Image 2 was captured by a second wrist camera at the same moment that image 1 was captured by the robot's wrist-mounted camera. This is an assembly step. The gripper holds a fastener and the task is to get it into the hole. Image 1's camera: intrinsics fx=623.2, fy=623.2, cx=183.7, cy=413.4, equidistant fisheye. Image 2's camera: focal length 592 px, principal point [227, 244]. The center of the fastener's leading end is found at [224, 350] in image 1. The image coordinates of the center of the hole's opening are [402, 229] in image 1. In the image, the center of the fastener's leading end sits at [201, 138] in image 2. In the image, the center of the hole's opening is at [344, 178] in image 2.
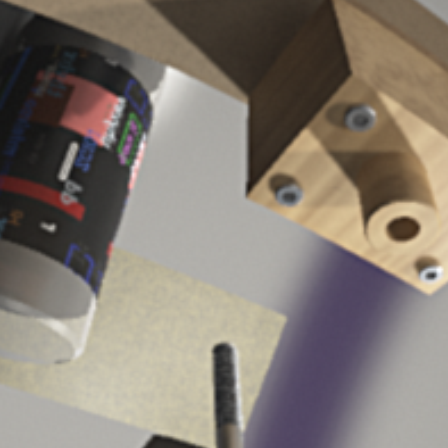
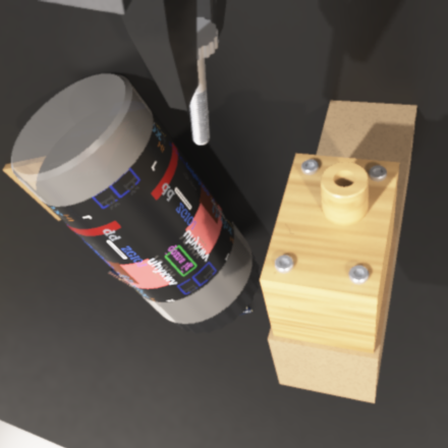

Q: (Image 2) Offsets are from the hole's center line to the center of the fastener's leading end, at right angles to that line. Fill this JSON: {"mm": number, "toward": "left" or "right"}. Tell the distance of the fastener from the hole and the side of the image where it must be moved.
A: {"mm": 37, "toward": "right"}

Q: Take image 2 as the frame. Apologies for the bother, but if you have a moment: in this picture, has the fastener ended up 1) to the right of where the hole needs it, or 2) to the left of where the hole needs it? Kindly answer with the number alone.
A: 2
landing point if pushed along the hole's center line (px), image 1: [224, 341]

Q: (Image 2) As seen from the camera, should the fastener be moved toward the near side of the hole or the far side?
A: near

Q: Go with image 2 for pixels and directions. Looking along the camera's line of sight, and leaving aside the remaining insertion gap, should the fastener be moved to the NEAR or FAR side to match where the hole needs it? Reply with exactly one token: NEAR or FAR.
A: NEAR

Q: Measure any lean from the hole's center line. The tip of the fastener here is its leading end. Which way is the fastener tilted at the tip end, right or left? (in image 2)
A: Left

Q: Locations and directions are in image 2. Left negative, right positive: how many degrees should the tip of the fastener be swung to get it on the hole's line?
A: 9°
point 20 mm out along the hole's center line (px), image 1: [421, 328]
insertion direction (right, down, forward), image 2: [0.17, 0.56, 0.81]
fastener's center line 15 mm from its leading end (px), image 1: [227, 410]
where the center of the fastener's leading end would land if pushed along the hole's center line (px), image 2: [202, 143]
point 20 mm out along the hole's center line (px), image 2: [343, 123]
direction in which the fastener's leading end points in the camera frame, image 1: [0.00, -0.80, 0.61]

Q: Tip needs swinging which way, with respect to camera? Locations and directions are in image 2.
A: Toward the camera.

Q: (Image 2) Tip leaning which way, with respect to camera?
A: Away from the camera.
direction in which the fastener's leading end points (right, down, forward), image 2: [0.02, 0.53, 0.85]
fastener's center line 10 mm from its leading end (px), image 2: [199, 113]

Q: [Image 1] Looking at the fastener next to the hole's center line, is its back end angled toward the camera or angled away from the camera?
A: toward

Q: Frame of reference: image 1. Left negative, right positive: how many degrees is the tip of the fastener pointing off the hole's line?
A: -6°

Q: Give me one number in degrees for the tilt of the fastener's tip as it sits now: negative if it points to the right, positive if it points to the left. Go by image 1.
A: +6°
